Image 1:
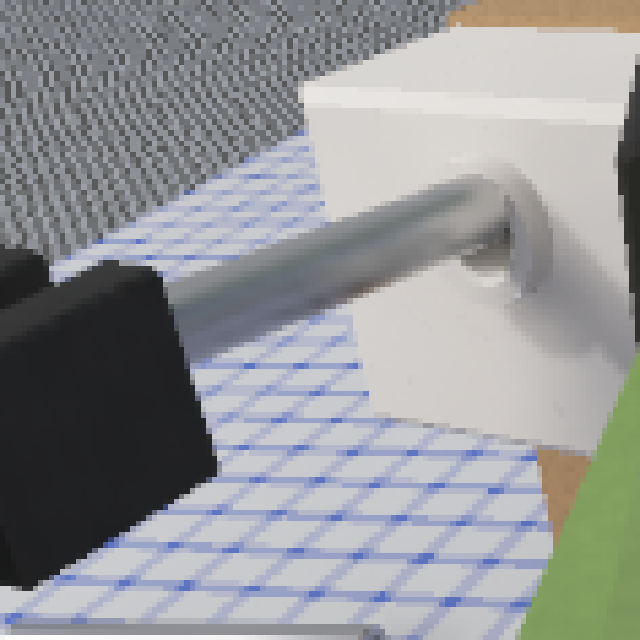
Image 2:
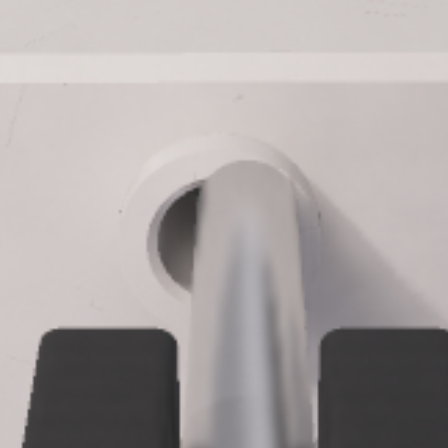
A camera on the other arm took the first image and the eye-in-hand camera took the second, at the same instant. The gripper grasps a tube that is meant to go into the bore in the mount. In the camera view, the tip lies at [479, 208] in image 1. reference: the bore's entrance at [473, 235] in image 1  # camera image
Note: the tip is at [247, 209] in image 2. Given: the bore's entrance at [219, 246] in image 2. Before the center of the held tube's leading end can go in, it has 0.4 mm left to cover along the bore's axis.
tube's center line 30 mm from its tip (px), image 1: [248, 297]
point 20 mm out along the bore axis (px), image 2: [216, 363]
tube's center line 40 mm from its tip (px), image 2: [248, 429]
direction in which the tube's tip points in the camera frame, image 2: [0.00, -0.48, 0.87]
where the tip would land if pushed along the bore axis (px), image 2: [247, 207]
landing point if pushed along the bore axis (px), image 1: [481, 207]
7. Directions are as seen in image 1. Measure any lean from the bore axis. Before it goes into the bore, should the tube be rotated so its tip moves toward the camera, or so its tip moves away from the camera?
It should be rotated so its tip moves toward the camera.
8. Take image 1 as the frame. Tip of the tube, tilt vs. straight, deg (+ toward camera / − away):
-2°
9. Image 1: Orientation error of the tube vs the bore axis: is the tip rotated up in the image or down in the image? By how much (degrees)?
down, 3°
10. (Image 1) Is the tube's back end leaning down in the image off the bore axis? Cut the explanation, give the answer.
no
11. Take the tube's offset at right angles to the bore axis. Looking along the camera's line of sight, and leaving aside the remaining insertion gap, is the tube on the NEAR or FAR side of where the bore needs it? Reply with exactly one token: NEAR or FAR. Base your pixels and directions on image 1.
NEAR
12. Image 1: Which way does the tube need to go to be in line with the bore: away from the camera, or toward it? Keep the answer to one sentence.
It needs to go away from the camera.
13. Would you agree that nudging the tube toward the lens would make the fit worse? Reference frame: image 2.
Yes
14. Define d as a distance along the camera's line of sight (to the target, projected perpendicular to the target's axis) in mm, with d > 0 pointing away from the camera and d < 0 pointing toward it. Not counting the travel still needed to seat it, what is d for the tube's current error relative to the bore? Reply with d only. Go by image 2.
-3.3
